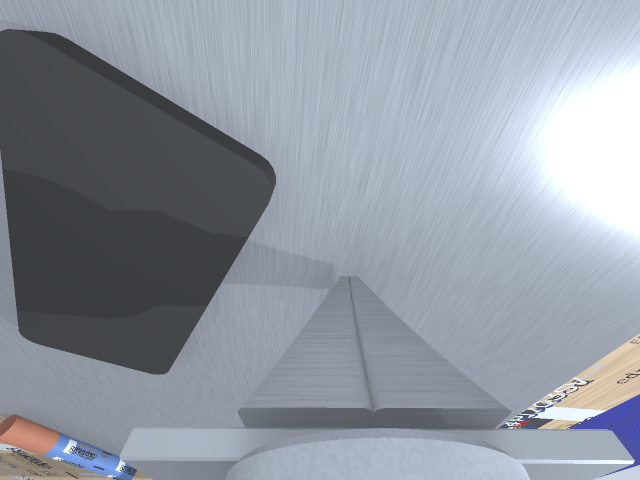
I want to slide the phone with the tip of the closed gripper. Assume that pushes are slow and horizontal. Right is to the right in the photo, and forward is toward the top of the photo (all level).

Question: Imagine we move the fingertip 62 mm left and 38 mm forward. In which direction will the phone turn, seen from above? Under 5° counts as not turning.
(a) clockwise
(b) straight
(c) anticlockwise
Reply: c

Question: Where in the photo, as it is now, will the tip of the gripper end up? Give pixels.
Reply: (170, 207)

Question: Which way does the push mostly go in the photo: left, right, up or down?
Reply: left

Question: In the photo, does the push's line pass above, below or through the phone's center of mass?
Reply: Above it
